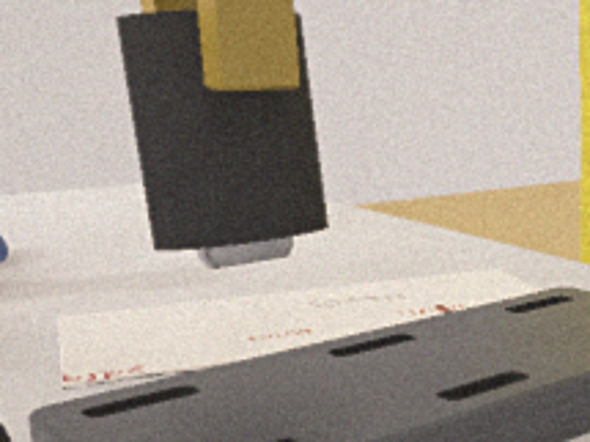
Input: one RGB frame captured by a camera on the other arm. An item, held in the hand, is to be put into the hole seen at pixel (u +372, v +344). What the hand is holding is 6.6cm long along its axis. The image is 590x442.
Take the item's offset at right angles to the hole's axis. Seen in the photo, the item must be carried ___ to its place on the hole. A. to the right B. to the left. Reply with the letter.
A
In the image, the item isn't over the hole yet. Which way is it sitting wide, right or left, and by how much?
Left, 31.3 mm
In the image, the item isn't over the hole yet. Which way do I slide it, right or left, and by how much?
Right, 31.3 mm
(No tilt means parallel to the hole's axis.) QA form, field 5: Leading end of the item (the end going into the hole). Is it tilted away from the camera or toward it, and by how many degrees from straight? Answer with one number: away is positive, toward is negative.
-5°
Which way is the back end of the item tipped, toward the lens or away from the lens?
Away from the lens
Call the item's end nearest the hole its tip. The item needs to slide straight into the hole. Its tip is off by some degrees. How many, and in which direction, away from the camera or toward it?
5 degrees, toward the camera.
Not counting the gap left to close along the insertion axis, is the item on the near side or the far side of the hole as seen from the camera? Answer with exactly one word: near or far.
far
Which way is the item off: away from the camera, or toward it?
away
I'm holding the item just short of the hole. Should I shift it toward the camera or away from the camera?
I should shift it toward the camera.
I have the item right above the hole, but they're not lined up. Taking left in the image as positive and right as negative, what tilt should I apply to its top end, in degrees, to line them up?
-3°
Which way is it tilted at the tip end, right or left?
right
